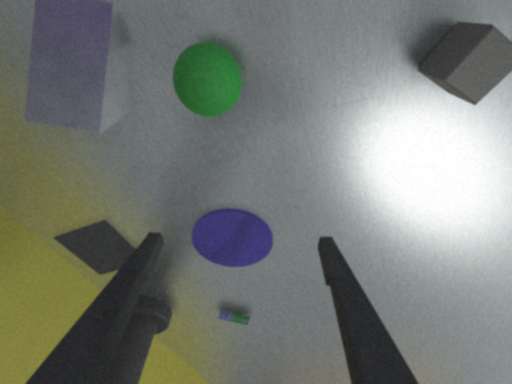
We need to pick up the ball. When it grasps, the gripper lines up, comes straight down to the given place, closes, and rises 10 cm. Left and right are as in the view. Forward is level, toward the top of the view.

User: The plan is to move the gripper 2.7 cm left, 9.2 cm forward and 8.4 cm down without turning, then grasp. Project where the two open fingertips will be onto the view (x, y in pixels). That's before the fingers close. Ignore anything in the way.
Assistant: (131, 36) and (273, 38)

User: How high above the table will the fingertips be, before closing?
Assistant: 2.2 cm

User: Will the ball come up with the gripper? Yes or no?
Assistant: No
